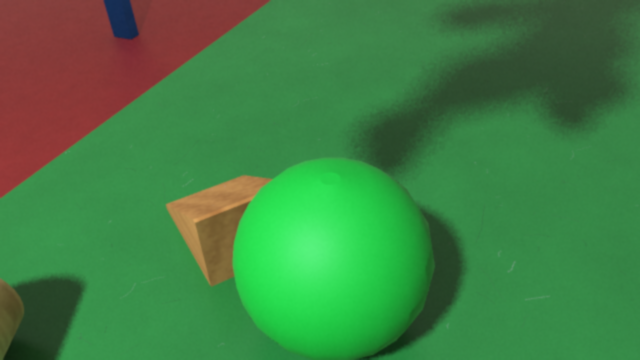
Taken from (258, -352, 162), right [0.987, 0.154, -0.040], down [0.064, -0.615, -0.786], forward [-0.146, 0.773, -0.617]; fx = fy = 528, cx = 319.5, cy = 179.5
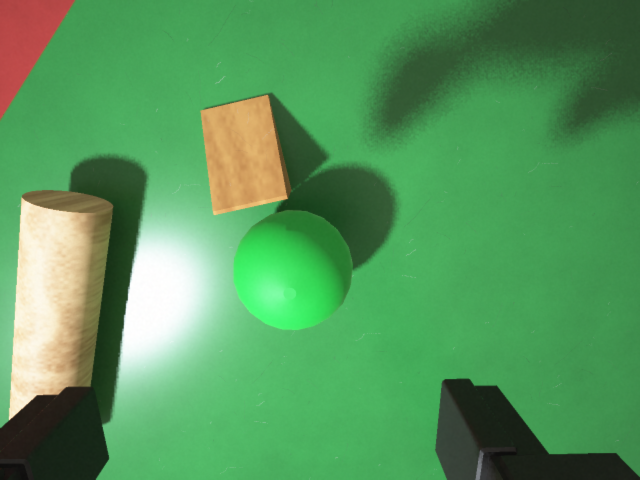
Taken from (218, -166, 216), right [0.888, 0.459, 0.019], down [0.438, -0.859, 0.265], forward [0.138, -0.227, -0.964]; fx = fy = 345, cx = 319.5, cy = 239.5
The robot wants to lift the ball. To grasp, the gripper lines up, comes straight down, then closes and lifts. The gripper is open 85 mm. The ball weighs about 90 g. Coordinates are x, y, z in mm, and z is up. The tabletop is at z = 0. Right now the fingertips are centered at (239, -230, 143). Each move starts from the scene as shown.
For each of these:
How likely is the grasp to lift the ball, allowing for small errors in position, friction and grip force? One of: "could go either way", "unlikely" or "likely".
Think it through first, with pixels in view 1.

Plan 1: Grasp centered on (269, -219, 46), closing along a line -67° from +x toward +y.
Open fingertips: (385, 141) and (495, 312)
Their height above the table: 46 mm
Way in: clear.
The fingers overlap it by 10 mm from their tips.
They meet a corner or a slope.
That's too steep for friction to hold.
Answer: unlikely

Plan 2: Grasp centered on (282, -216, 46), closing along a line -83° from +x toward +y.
Open fingertips: (495, 313) and (447, 136)
Their height above the table: 46 mm
Way in: clear.
Between the pads: nothing. They close 4 mm to the side of it.
Answer: unlikely
